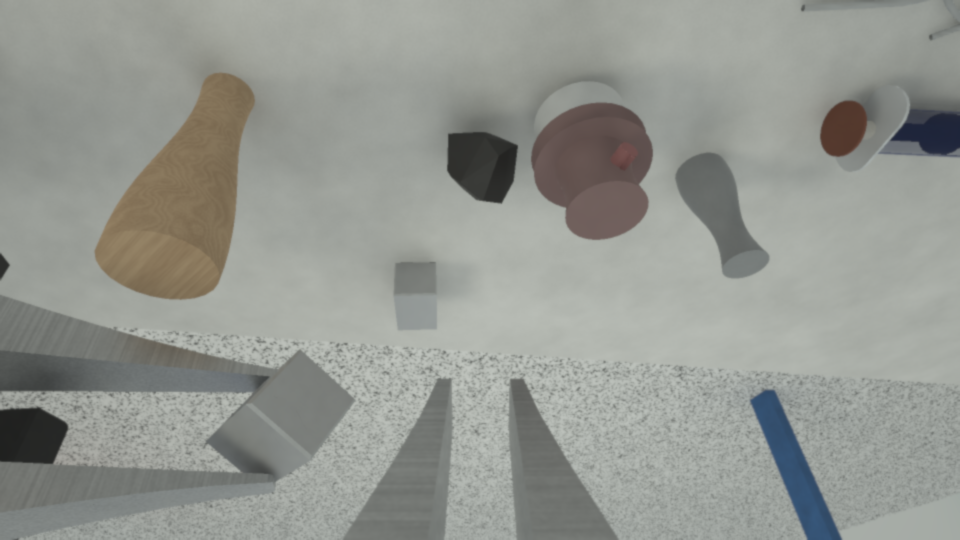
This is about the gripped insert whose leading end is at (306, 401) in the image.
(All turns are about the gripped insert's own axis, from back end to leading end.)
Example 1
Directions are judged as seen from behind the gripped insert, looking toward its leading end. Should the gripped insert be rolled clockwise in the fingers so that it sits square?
yes
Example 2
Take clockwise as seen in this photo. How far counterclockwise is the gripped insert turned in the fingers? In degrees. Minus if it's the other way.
-30
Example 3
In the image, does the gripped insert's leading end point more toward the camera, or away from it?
toward
